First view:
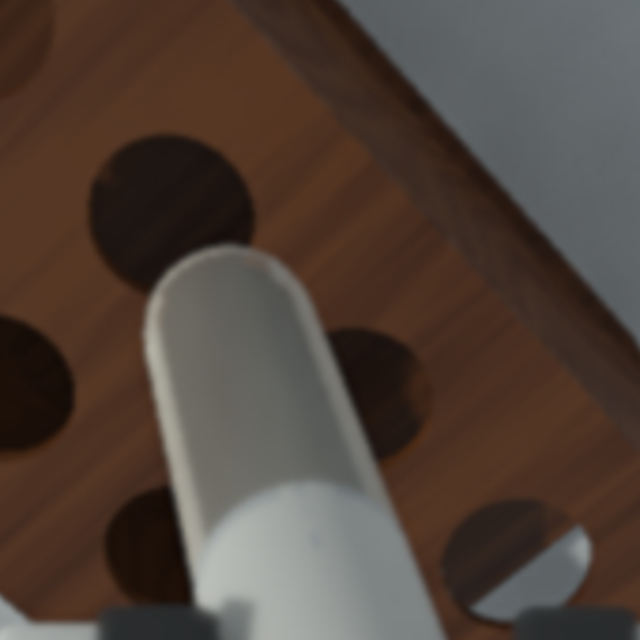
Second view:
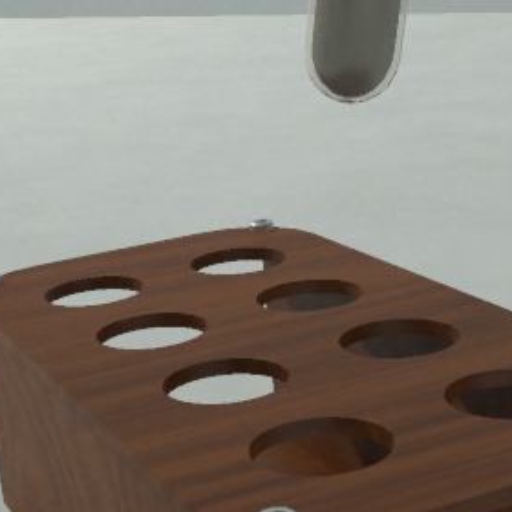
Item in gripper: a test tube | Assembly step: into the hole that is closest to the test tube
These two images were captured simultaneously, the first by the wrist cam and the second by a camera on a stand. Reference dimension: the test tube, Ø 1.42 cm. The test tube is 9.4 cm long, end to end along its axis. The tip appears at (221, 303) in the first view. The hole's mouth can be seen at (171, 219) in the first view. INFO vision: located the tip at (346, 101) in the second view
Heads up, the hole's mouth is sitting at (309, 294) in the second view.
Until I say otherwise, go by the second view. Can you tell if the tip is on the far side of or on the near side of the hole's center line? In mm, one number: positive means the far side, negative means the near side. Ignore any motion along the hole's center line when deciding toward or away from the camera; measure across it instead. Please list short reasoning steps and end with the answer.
The second view: tip at (346, 101), hole at (309, 294)
The first view: tip at (221, 303), hole at (171, 219)
Let g be the gap along the axis, d the offset away from the second view's camera, and s the offset to the right in the second view
s ≈ 7.5 mm
In the second view it looks 28.0 mm out along the axis: 0.96 g + 0.29 d - 0.01 s = 28.0
In the first view it looks 5.5 mm out along the axis: 0.34 g - 0.8 d - 0.5 s = 5.5
Solving: g = 29.0 mm, d = 0.8 mm
Answer: 0.8
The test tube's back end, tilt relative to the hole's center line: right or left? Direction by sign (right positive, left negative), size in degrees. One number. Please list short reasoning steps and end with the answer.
Tip at (346, 101)
10 mm back along its center line: (354, 32)
If it were straight, that would be at (343, 31)
The difference has a component of 11.7 px right
At about 6.92 px/mm, that's 11.7 / 6.92 = 1.7 mm
Its back end leans asin(1.7 / 10) = 10° that way, so its tip points left
Answer: 10
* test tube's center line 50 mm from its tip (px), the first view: (310, 602)
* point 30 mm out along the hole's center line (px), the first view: (141, 339)
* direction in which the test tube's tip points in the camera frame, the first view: [-0.18, -0.59, 0.78]
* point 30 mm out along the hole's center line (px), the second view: (296, 100)
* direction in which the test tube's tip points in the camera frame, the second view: [-0.08, 0.89, 0.45]
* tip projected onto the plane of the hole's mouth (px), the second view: (357, 289)
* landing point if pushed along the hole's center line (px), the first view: (240, 190)
